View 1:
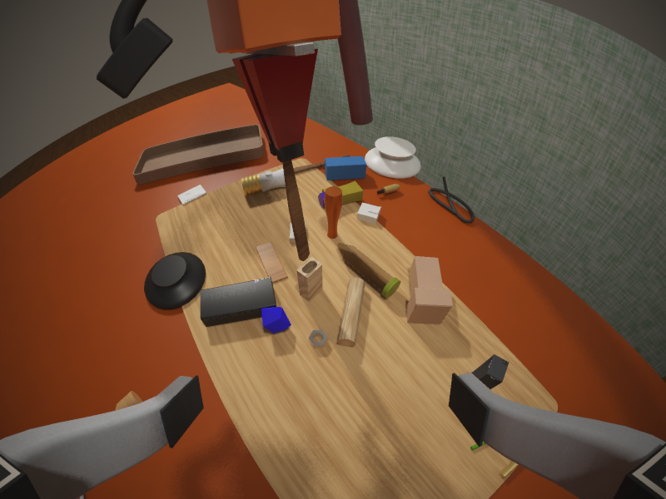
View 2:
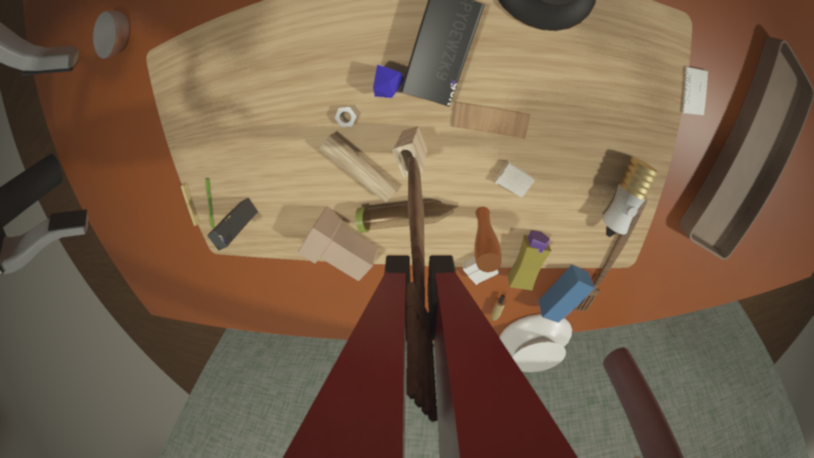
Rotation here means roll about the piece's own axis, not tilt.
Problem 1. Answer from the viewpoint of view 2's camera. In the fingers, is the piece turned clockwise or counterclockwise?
Counterclockwise
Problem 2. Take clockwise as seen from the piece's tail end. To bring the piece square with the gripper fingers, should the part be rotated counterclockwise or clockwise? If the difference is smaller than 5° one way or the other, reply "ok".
Clockwise
